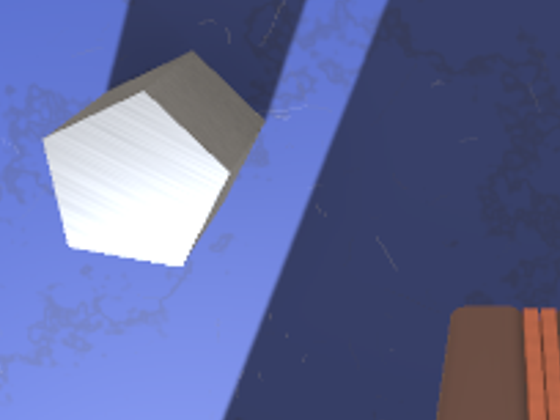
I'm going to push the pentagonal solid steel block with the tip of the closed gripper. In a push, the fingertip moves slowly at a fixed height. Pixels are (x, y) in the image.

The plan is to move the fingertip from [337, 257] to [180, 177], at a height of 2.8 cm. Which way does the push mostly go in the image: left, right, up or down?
left

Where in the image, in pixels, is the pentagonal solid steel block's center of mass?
[159, 155]

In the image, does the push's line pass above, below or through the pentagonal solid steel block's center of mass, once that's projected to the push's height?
Through it

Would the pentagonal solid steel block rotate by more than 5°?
No.
